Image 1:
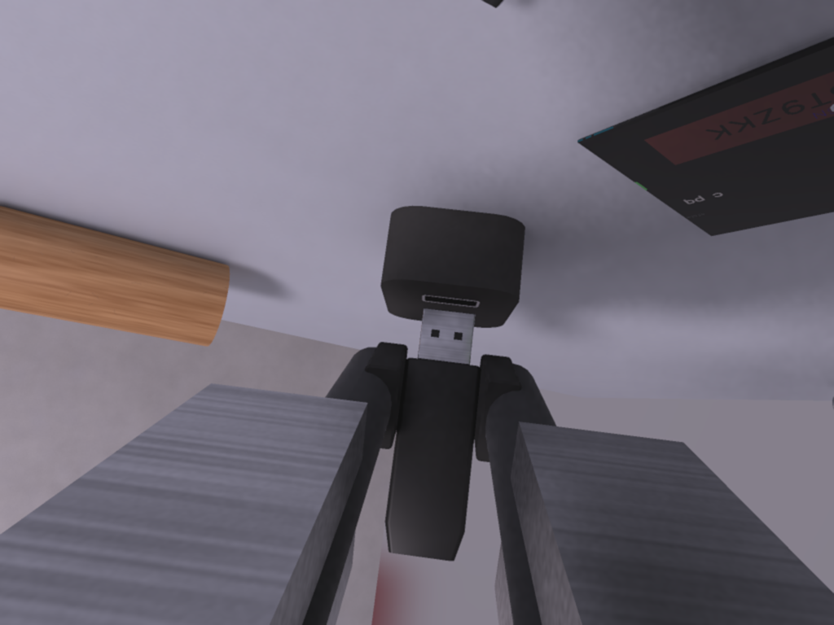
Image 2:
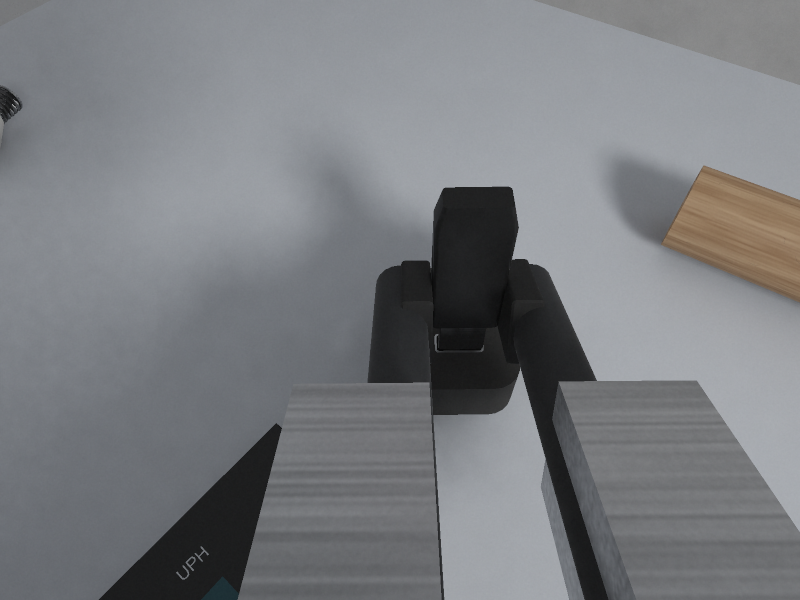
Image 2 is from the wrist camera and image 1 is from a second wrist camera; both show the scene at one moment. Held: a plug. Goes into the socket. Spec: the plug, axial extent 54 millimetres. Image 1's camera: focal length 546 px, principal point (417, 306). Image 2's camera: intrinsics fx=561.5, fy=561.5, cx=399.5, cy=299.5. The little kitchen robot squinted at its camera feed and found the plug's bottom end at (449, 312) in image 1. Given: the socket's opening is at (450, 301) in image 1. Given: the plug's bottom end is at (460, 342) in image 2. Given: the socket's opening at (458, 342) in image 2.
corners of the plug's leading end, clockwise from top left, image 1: (423, 307), (475, 313), (473, 317), (423, 311)
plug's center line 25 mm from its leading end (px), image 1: (436, 420)
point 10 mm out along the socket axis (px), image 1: (446, 342)
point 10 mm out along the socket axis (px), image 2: (461, 324)
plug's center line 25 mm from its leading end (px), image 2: (467, 285)
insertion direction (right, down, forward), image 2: [0.02, 0.56, 0.83]
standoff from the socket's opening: 3.2 mm
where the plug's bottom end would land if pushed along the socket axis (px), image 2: (459, 347)
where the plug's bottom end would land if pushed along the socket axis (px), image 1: (450, 299)

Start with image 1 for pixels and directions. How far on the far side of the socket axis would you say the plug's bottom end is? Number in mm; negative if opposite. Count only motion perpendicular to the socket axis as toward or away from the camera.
-1.6

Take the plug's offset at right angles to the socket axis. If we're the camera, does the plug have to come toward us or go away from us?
away from us

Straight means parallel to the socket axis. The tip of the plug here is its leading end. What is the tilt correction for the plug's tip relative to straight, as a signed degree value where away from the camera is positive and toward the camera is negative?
+2°
